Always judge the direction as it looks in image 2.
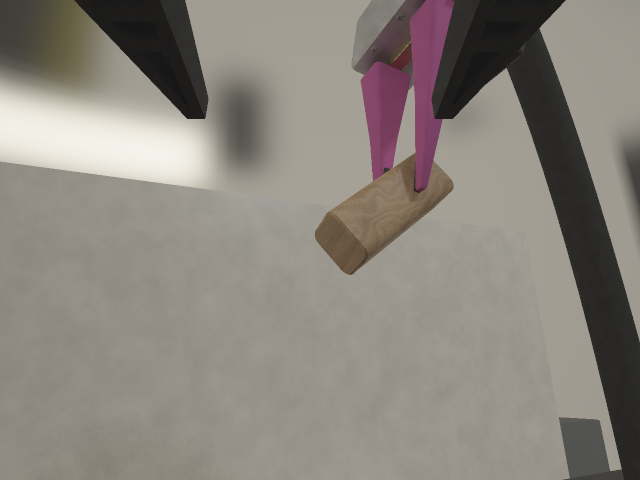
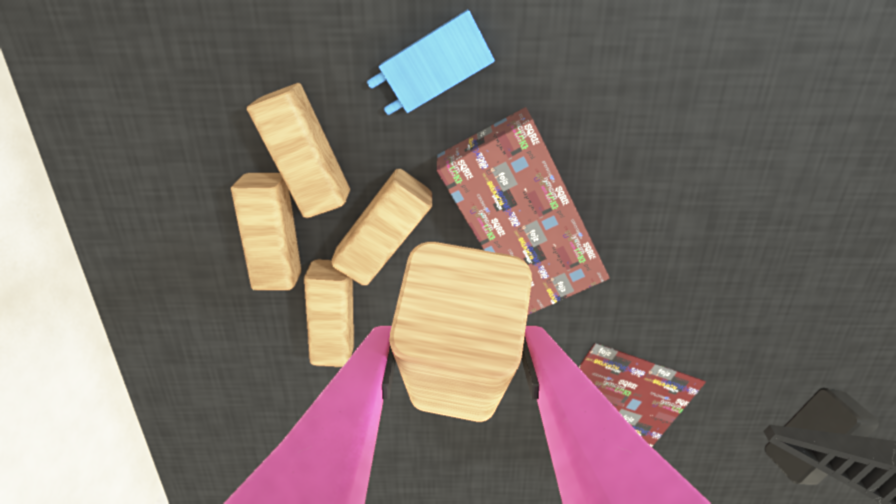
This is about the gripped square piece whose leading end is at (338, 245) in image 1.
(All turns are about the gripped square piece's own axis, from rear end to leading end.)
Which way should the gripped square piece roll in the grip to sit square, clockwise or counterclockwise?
Counterclockwise
